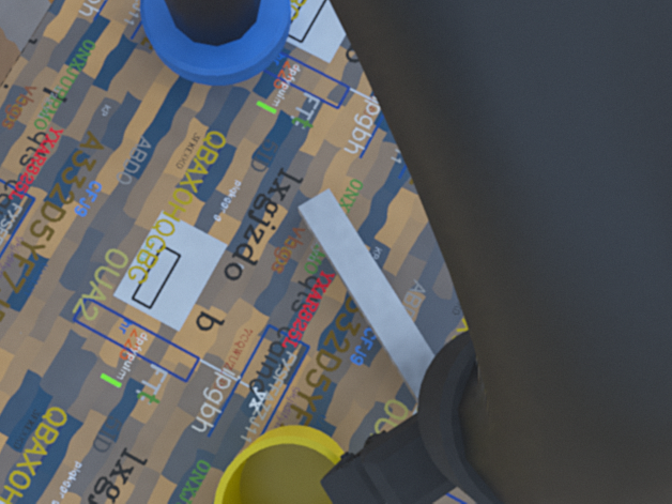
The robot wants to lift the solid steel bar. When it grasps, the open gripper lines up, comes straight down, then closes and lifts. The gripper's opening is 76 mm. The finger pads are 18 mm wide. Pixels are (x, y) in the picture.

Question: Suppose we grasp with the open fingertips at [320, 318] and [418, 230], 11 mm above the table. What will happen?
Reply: It's held firmly, and lifts cleanly.
